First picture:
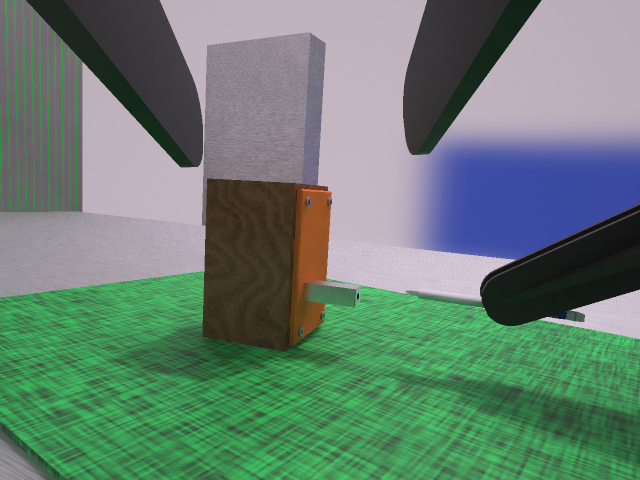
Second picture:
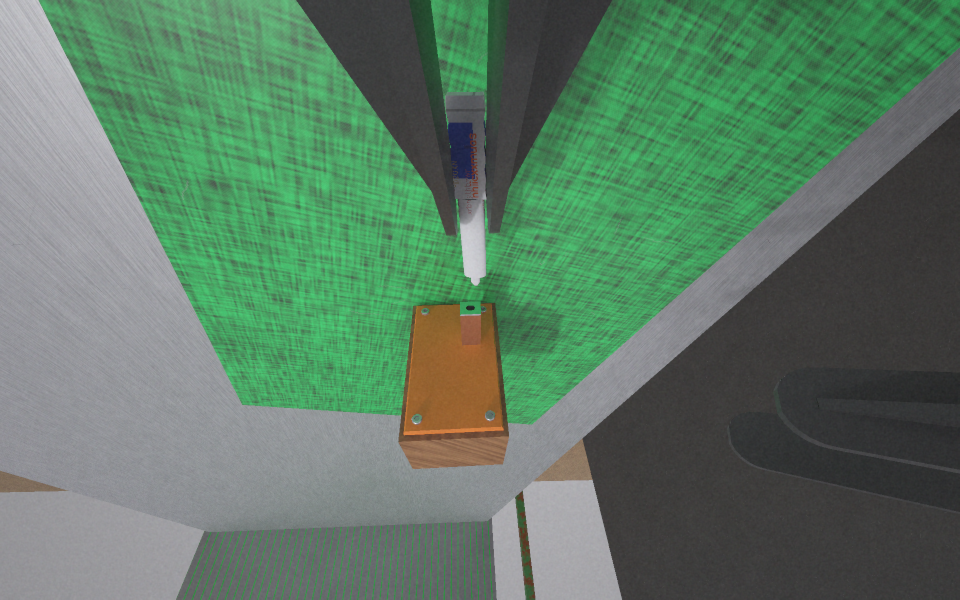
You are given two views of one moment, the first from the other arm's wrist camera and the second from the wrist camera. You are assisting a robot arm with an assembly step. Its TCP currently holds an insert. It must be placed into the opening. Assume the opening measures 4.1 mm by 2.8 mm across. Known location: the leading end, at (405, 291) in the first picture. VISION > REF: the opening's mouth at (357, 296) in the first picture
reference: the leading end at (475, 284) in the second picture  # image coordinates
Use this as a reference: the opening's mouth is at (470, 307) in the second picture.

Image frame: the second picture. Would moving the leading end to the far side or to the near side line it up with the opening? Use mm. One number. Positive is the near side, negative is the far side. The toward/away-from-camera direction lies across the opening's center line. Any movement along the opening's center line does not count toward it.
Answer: -5.5

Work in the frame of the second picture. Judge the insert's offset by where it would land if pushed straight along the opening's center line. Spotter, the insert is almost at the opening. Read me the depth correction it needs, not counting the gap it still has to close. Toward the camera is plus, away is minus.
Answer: -5.5 mm

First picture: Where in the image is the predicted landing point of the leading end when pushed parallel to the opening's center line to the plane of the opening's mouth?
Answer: (357, 285)

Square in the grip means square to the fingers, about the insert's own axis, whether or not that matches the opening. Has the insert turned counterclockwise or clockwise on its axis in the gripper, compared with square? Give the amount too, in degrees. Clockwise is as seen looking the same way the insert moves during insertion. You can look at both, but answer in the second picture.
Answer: Can't tell exactly from this view: somewhere between 29.0° clockwise and 1.0° counterclockwise. A closer look or another angle would help.

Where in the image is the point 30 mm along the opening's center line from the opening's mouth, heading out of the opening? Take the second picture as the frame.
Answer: (469, 260)

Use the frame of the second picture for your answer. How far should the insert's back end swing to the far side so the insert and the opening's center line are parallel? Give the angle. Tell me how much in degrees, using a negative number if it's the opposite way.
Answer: -1.6

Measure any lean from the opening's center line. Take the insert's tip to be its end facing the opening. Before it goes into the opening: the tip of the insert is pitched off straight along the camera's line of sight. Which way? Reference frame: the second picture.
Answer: Toward the lens

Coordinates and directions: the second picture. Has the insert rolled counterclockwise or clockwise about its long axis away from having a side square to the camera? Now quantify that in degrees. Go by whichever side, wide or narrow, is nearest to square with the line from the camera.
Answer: Hard to tell from this view: somewhere between 21.0° clockwise and 18.0° counterclockwise. A closer look or another angle would help.

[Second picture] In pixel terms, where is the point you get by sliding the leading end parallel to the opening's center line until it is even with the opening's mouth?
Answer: (475, 317)

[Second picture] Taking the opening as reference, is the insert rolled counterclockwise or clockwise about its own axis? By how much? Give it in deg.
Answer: Hard to tell from this view: probably between 22.0° clockwise and 8.0° counterclockwise. A closer look or another angle would help.

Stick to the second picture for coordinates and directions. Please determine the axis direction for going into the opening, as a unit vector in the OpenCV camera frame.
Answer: [-0.01, 0.66, 0.75]

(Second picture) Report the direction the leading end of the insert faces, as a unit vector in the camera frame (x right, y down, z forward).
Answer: [0.03, 0.68, 0.73]

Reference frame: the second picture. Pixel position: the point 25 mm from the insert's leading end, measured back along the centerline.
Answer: (473, 233)

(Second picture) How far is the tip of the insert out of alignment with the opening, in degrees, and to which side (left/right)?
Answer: 2.3 degrees, right

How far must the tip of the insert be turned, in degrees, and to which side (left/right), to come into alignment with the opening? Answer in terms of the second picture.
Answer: 2.3 degrees, left

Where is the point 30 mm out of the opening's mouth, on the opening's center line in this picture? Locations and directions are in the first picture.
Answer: (424, 305)

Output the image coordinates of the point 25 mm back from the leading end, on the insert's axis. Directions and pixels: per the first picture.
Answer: (465, 300)
